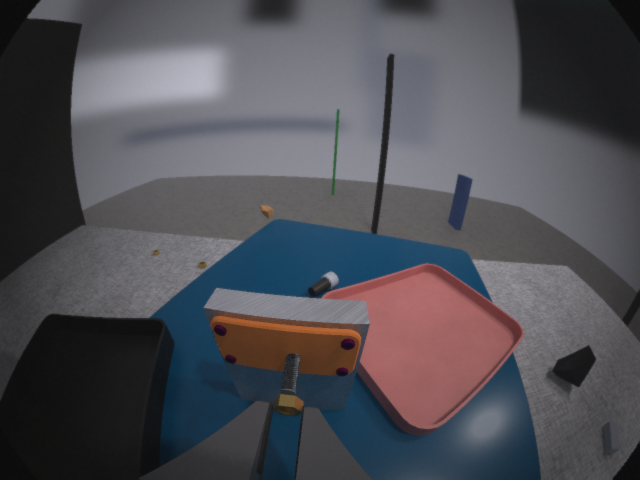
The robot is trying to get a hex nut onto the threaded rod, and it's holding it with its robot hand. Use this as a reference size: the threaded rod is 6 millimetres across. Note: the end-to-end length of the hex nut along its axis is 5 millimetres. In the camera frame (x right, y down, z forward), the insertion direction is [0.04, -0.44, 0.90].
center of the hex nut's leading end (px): [288, 399]
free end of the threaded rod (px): [287, 392]
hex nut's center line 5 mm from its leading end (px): [287, 411]
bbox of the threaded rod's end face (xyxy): [280, 389, 295, 396]
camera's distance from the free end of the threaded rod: 9.5 cm
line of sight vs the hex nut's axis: 66°
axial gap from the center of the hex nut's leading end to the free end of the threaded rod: 2.7 mm
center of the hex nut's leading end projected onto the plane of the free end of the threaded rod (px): [289, 393]
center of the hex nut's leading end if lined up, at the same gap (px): [286, 398]
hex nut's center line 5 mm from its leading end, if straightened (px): [287, 411]
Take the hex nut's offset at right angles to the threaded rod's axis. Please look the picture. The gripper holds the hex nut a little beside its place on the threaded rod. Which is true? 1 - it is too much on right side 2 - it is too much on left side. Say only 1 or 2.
1
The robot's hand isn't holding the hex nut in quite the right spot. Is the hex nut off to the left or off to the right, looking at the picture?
It's off to the right.
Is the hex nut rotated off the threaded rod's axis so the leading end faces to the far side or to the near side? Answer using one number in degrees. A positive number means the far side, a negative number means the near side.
0
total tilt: 0°
